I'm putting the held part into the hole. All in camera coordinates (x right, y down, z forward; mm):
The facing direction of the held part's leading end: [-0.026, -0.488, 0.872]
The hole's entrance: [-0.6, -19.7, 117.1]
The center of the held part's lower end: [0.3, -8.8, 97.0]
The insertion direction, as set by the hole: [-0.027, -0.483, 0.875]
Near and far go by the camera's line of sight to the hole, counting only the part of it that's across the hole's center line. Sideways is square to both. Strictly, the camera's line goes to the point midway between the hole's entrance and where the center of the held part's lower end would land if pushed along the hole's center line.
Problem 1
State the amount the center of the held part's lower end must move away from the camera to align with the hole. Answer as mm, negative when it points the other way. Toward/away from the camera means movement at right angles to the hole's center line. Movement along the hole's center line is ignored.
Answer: +0.2
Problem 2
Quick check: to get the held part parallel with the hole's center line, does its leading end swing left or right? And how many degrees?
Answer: 0 degrees
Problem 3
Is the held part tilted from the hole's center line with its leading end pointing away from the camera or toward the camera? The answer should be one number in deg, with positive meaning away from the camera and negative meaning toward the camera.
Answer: 0
